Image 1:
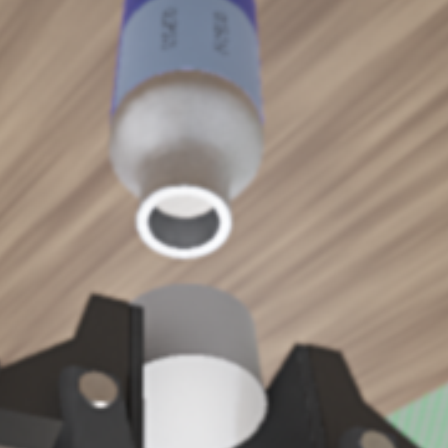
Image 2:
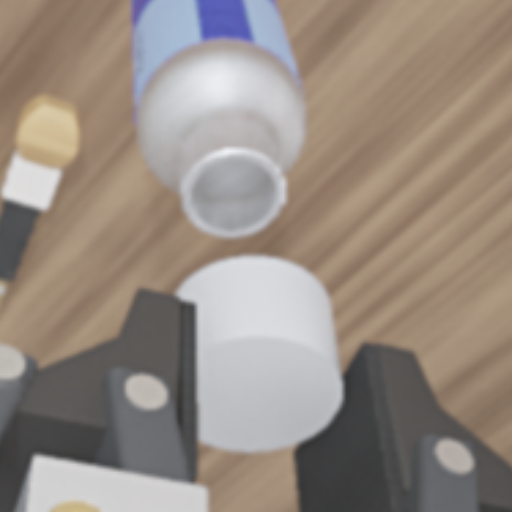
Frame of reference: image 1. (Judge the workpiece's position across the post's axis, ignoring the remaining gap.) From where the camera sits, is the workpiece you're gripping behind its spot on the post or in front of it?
In front
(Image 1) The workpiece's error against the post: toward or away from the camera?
Toward
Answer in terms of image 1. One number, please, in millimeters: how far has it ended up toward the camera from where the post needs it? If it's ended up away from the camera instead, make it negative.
+1.8 mm
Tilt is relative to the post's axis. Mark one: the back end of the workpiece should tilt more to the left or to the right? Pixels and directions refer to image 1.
left
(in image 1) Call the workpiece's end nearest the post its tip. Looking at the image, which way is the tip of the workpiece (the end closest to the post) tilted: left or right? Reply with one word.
left
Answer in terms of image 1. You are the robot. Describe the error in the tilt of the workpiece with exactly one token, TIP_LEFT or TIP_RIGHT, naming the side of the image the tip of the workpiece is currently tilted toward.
TIP_LEFT
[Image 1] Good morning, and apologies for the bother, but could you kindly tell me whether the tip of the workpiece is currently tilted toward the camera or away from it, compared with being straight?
Away
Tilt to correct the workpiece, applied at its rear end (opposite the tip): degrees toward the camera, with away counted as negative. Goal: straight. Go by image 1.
-4°
